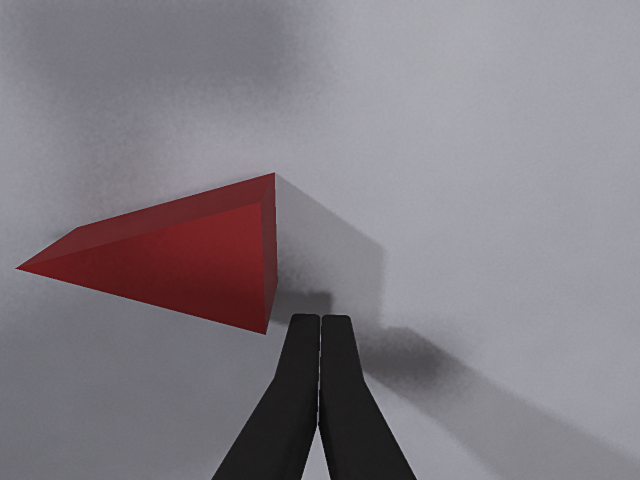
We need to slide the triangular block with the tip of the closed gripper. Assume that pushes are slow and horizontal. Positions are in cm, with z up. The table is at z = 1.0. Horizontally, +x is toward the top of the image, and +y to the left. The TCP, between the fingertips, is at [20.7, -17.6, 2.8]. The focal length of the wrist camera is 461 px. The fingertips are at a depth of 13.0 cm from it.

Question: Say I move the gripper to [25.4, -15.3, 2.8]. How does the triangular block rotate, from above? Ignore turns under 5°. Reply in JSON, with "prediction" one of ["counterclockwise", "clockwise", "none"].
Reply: {"prediction": "counterclockwise"}

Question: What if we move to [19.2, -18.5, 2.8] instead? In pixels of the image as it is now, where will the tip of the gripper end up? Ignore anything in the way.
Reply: [350, 382]
